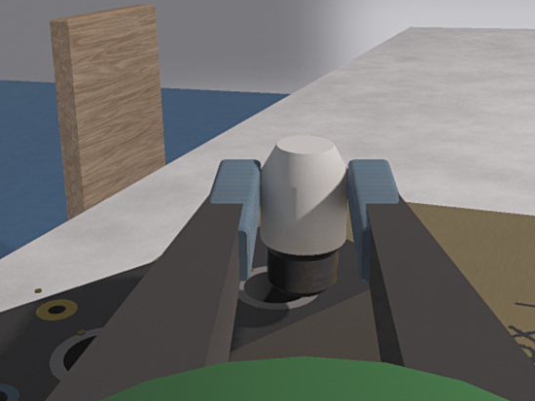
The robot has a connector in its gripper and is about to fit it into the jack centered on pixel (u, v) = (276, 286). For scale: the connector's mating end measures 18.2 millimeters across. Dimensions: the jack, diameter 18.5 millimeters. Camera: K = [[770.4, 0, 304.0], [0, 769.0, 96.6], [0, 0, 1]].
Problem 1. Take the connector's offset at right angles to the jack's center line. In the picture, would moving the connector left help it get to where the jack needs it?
Yes
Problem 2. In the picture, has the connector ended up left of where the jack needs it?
No
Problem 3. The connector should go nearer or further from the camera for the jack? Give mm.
Further, 14.1 mm.
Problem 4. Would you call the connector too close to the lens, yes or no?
Yes
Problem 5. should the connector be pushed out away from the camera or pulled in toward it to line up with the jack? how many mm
pushed out away from the camera, 14.1 mm
